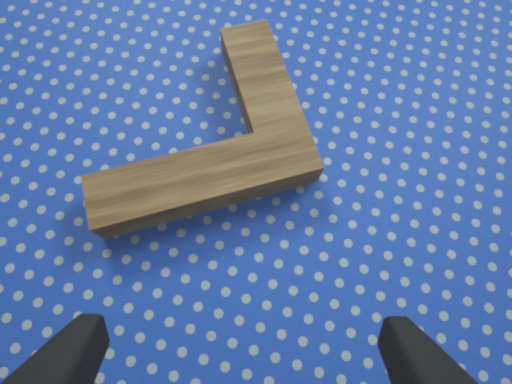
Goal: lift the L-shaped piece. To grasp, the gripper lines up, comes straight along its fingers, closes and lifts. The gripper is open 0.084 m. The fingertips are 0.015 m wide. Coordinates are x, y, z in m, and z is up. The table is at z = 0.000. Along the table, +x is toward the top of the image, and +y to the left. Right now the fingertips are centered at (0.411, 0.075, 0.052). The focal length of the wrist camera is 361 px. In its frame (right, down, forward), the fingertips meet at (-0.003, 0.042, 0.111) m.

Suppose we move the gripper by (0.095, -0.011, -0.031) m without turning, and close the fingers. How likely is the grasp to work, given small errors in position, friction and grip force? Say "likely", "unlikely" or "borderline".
borderline
